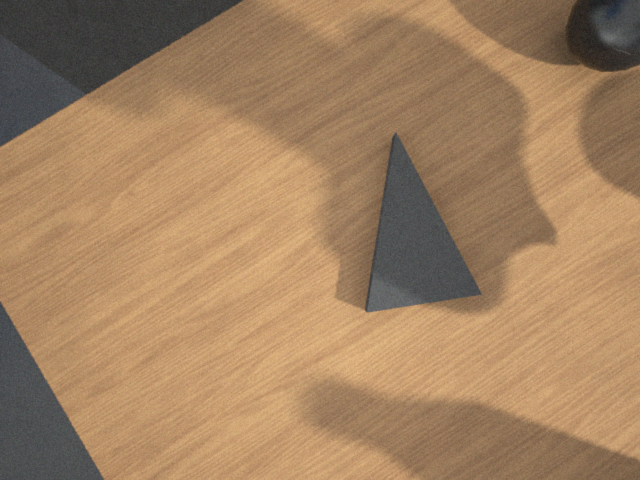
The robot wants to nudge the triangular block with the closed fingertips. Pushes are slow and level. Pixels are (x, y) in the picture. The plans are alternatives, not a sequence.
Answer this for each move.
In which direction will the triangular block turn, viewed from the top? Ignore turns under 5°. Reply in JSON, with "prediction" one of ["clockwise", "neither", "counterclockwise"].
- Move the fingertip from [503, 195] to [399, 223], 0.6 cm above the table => {"prediction": "counterclockwise"}
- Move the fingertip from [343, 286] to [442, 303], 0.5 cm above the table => {"prediction": "counterclockwise"}
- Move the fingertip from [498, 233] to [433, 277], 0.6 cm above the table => {"prediction": "clockwise"}
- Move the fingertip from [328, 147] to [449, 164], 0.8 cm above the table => {"prediction": "clockwise"}
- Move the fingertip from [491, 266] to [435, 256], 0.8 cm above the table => {"prediction": "clockwise"}
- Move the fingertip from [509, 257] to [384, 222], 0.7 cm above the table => {"prediction": "counterclockwise"}
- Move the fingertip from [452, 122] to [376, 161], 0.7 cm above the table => {"prediction": "counterclockwise"}
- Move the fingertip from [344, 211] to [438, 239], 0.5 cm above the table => {"prediction": "clockwise"}
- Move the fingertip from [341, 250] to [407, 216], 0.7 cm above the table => {"prediction": "clockwise"}
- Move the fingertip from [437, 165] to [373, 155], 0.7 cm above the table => {"prediction": "counterclockwise"}
